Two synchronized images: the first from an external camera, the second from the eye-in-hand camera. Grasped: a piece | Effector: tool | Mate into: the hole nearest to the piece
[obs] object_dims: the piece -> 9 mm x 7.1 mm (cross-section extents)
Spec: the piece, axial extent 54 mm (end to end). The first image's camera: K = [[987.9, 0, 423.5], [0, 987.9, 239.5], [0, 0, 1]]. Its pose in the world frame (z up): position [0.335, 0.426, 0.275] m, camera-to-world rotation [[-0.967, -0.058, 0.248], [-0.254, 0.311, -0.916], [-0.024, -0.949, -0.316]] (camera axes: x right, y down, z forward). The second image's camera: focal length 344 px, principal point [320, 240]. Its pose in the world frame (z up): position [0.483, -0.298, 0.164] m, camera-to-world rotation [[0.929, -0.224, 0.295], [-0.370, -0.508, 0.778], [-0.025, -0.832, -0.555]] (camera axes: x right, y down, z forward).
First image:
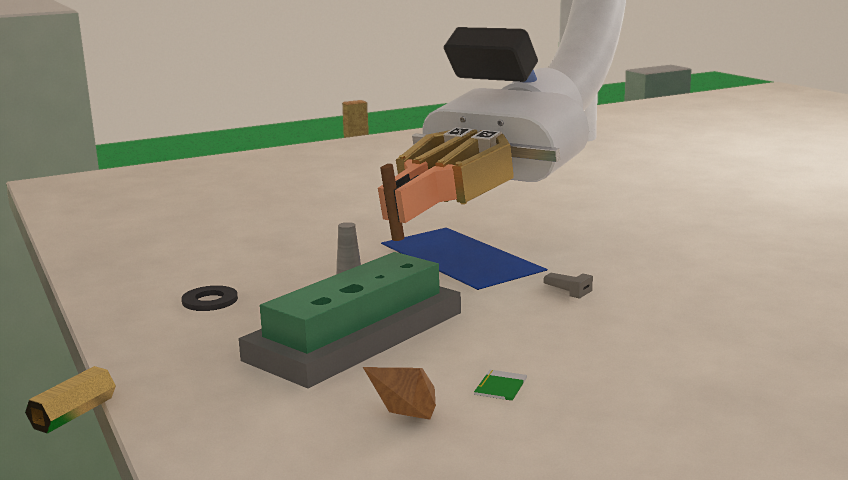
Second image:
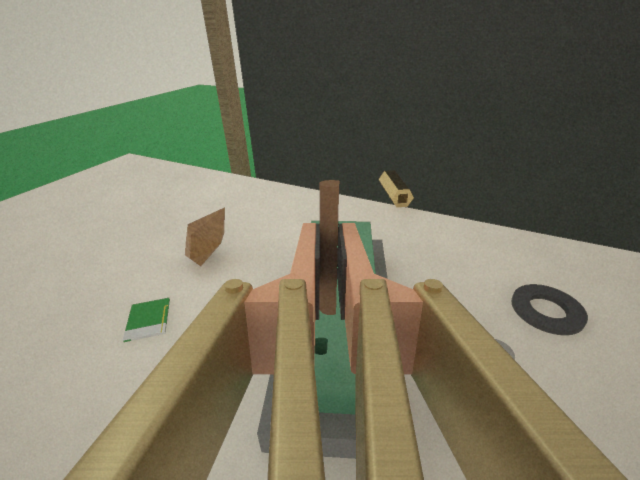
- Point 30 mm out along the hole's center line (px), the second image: [319, 296]
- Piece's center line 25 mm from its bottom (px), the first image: [392, 205]
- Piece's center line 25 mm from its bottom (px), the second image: [330, 256]
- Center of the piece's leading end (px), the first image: [398, 238]
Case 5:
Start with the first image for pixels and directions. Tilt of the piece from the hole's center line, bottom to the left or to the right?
Right
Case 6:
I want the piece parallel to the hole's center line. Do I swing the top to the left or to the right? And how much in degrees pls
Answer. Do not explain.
7 degrees right
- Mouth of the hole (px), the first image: [406, 265]
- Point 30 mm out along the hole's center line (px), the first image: [405, 225]
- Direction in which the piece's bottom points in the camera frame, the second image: [0.00, 0.91, 0.42]
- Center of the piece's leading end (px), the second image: [330, 308]
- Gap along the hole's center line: 20.4 mm
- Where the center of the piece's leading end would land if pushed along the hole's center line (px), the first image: [399, 265]
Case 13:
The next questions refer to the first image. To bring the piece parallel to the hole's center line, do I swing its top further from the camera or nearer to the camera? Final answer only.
Further
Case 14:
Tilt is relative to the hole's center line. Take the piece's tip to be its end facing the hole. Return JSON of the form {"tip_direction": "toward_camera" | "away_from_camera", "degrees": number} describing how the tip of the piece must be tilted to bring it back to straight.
{"tip_direction": "toward_camera", "degrees": 6}
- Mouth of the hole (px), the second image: [320, 345]
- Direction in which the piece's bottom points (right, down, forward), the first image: [0.13, 0.90, 0.41]
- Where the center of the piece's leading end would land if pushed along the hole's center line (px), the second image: [330, 340]
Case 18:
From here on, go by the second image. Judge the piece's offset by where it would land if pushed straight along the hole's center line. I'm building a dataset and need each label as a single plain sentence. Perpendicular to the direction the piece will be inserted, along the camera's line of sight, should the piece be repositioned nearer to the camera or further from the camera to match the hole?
It should be repositioned nearer to the camera.
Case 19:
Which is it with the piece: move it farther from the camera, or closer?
Move it closer to the camera, 2.7 mm.
